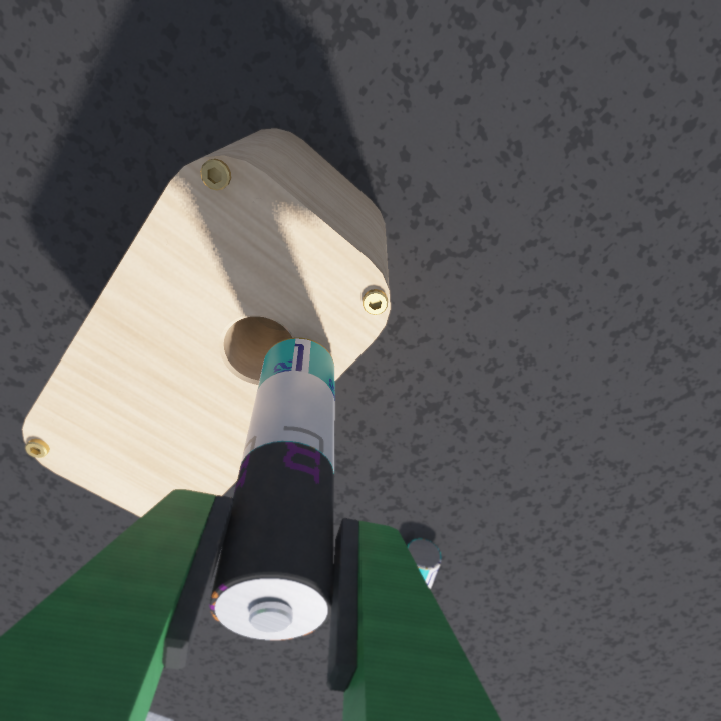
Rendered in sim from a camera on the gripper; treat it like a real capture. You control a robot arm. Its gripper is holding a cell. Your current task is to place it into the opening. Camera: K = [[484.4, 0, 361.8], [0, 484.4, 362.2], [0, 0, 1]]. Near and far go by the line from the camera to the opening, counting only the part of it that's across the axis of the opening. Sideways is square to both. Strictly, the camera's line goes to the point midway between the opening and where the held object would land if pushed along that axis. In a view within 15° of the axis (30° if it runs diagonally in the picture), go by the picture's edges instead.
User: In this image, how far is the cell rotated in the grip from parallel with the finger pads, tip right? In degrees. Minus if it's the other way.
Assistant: -4

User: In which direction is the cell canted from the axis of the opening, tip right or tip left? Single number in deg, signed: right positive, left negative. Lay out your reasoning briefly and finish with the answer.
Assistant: Tip at (299, 367)
50 mm back along its center line: (272, 611)
If it were straight, that would be at (239, 596)
The difference has a component of 36.8 px right
At about 8.72 px/mm, that's 36.8 / 8.72 = 4.2 mm
Its tail end leans asin(4.2 / 50) = 5° that way, so its tip points left
=> -5

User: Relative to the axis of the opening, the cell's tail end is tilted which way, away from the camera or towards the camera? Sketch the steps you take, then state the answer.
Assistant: Tip at (299, 367)
50 mm back along its center line: (272, 611)
If it were straight, that would be at (239, 596)
The difference has a component of 8.3 px away from the camera
At about 5.35 px/mm, that's 8.3 / 5.35 = 1.6 mm
Its tail end leans asin(1.6 / 50) = 2° that way, so its tip points towards the camera
=> Away
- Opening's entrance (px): (259, 351)
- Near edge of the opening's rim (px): (269, 320)
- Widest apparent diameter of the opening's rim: 74 px
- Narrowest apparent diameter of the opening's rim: 62 px
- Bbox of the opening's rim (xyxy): [223, 318, 295, 382]
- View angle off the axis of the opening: 32°
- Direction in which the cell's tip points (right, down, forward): [-0.04, -0.56, 0.83]
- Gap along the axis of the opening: 2.9 mm
